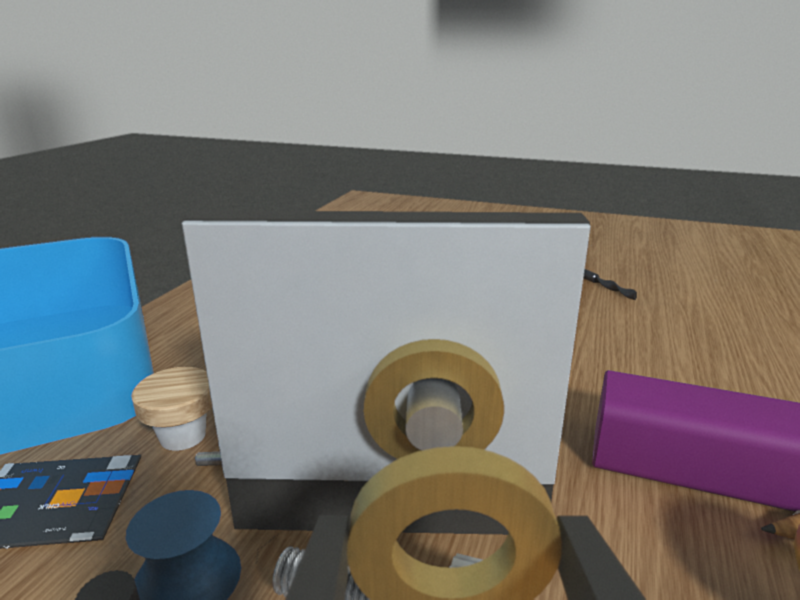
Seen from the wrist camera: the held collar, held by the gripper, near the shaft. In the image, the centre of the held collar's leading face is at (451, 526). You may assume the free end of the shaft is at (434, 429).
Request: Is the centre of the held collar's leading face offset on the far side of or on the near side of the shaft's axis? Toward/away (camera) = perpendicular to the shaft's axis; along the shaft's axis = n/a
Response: Near side
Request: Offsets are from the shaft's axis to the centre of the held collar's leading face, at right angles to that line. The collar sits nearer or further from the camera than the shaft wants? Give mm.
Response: Nearer, 11.1 mm.
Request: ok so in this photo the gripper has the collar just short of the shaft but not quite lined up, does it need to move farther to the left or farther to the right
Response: farther to the left
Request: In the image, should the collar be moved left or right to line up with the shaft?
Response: Left
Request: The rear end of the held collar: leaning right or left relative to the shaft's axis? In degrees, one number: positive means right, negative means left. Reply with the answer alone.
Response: 1
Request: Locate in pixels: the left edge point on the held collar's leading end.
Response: (350, 531)
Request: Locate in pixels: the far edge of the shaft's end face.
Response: (435, 452)
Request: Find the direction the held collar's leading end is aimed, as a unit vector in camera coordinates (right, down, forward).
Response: [0.00, -0.42, 0.91]
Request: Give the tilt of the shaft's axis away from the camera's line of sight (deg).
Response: 37°
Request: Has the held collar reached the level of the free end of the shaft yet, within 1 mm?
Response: No
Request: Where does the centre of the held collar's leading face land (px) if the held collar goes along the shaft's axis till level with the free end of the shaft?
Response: (443, 401)
